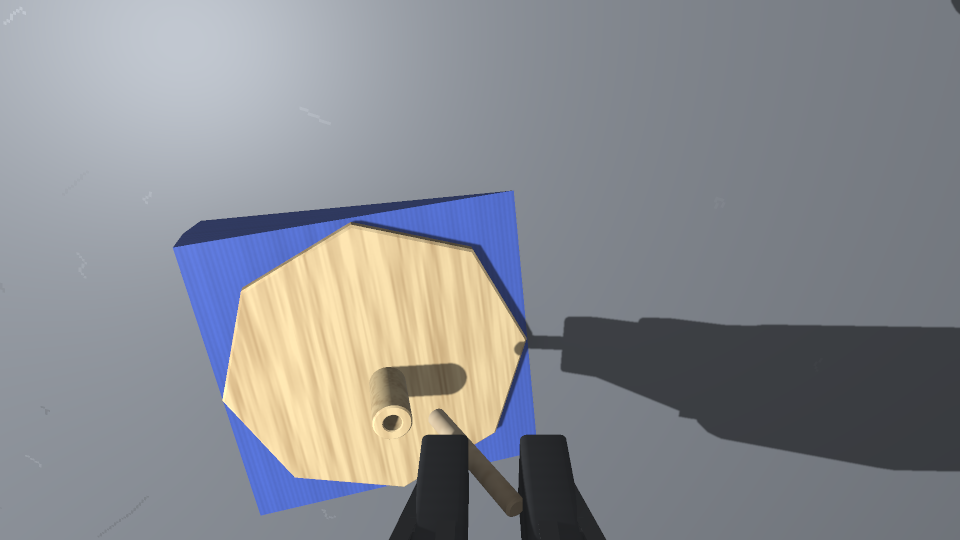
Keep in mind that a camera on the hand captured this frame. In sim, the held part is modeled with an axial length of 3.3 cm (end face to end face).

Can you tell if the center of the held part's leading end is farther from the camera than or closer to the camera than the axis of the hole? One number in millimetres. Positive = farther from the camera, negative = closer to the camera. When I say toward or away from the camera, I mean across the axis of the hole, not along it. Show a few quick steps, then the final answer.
Leading end at (435, 415), hole at (392, 423)
Gap along the axis ≈ 9.5 mm
Pushed straight in, it lands at (430, 392)
Its miss has a component of 22.2 px closer to the camera
Scale that way ≈ 3.51 px/mm
Offset = 22.2 / 3.51 = 6.3 mm
=> -6.3
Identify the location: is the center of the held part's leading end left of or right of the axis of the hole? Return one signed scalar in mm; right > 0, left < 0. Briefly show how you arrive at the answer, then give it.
Leading end at (435, 415), hole at (392, 423)
Gap along the axis ≈ 9.5 mm
Pushed straight in, it lands at (430, 392)
Its miss has a component of 42.2 px right
Scale that way ≈ 4.23 px/mm
Offset = 42.2 / 4.23 = 10.0 mm
=> 10.0
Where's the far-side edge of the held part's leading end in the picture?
(436, 421)
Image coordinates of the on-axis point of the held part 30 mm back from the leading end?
(507, 497)
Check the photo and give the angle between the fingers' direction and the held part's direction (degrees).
30°
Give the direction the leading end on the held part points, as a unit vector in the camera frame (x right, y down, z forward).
[-0.50, -0.32, 0.80]
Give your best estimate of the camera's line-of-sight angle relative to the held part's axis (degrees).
42°
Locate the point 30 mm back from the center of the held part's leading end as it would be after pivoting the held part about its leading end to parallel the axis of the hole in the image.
(458, 511)
